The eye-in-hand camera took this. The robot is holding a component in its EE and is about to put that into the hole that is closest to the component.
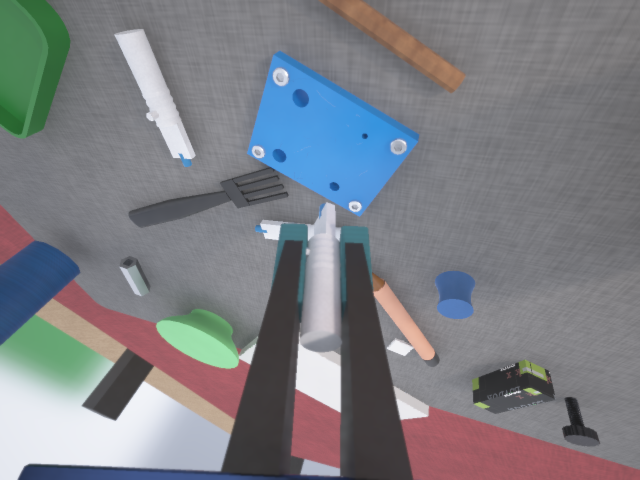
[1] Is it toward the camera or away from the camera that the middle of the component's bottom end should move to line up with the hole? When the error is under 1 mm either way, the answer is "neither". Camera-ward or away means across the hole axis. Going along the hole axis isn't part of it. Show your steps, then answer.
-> Tip at [324, 207], hole at [334, 186]
Gap along the axis ≈ 23.4 mm
Pushed straight in, it lands at [338, 178]
Its miss has a component of 9.8 px toward the camera
Scale that way ≈ 1.69 px/mm
Offset = 9.8 / 1.69 = 5.8 mm
So: Away
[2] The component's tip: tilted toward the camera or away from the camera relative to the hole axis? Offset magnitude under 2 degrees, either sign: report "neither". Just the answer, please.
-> Away
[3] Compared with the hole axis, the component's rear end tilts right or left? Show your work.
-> Tip at [324, 207]
50 mm back along its center line: [321, 304]
If it were straight, that would be at [279, 303]
The difference has a component of 37.9 px right
At about 3.25 px/mm, that's 37.9 / 3.25 = 11.7 mm
Its rear end leans asin(11.7 / 50) = 14° that way, so its tip points left
So: Right
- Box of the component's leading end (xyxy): [319, 203, 330, 211]
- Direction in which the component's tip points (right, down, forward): [0.03, -0.67, 0.74]
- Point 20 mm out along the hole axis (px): [322, 211]
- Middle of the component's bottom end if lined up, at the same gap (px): [320, 216]
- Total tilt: 16 degrees
